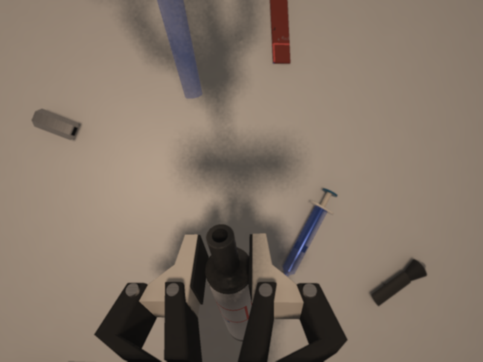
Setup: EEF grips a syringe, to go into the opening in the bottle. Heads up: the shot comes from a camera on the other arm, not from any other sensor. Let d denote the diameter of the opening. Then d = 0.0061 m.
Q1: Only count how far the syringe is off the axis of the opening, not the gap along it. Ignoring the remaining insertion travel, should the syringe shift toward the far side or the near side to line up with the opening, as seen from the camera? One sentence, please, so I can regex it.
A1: It should shift toward the near side.
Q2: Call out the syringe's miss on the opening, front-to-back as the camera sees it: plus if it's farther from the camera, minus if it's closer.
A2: +4 mm
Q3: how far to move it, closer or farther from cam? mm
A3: closer, 4 mm
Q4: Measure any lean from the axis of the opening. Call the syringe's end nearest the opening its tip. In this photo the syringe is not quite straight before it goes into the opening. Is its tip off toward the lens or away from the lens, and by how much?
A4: Toward the lens, 12.8°
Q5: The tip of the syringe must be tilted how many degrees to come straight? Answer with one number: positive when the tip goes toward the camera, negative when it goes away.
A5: -12.8°
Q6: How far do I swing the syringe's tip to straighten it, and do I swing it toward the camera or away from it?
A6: 12.8°, away from the camera
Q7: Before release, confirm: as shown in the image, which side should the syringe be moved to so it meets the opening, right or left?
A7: Left
